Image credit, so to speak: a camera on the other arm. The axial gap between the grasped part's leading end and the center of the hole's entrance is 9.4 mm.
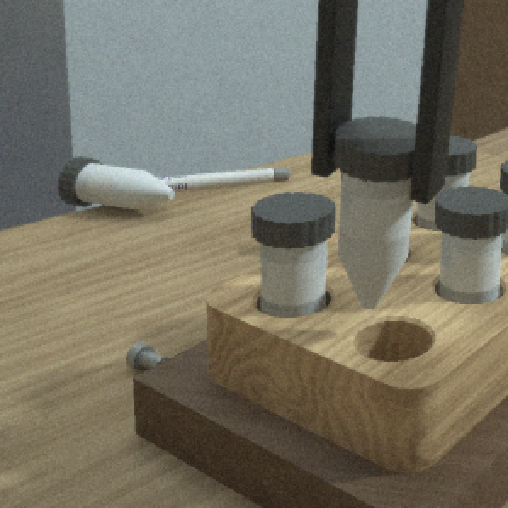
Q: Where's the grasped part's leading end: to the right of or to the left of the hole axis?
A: left
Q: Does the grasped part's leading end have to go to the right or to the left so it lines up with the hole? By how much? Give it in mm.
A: 7.5 mm right
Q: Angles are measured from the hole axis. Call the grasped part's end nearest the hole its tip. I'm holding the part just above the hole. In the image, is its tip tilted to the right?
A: No
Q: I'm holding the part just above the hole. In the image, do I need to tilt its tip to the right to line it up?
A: Yes
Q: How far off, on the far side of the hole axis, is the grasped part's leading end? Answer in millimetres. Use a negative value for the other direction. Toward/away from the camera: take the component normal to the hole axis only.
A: 3.9
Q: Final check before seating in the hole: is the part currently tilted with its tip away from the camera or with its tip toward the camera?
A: It is tilted with its tip 7° away from the camera.
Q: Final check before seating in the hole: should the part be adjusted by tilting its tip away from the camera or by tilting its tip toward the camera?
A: It should be adjusted by tilting its tip 7° toward the camera.
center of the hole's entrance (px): [393, 337]
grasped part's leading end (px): [369, 304]
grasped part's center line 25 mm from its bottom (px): [374, 234]
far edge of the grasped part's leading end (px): [369, 299]
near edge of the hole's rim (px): [393, 359]
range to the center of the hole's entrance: 27.5 cm
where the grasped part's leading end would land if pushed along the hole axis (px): [368, 331]
